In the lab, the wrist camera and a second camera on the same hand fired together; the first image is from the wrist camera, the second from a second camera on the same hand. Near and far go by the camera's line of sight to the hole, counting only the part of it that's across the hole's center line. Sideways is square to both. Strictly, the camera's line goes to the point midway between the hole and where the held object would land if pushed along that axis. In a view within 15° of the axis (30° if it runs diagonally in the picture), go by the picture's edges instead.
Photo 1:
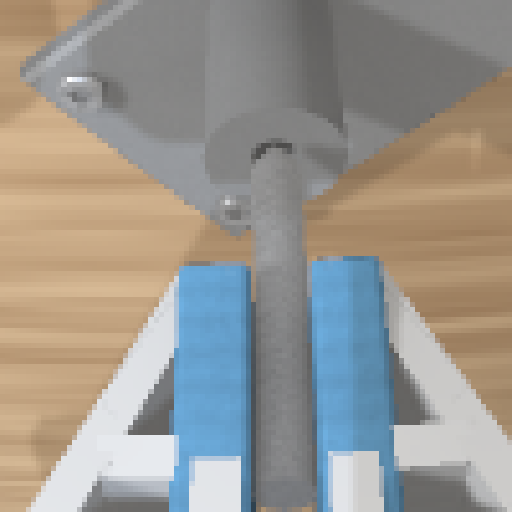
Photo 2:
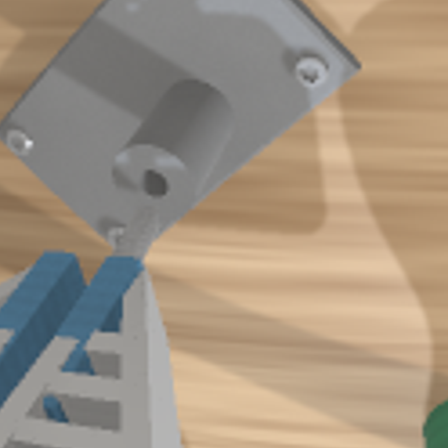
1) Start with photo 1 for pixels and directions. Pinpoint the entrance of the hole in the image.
(275, 158)

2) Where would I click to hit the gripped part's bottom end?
(275, 151)

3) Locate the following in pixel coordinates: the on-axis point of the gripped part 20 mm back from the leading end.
(281, 312)

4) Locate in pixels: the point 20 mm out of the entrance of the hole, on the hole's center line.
(281, 322)

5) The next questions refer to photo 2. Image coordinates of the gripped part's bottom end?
(153, 208)

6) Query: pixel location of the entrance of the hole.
(153, 183)

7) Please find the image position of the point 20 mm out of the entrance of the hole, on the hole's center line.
(103, 264)

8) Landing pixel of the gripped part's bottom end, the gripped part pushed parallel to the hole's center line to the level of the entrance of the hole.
(157, 200)

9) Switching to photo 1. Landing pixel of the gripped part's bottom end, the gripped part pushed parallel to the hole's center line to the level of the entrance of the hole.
(274, 136)

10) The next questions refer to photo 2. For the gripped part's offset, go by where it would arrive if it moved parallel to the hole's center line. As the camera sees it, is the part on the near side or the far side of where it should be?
the far side

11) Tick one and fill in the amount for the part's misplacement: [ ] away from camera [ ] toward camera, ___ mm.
Away from camera, 2.4 mm
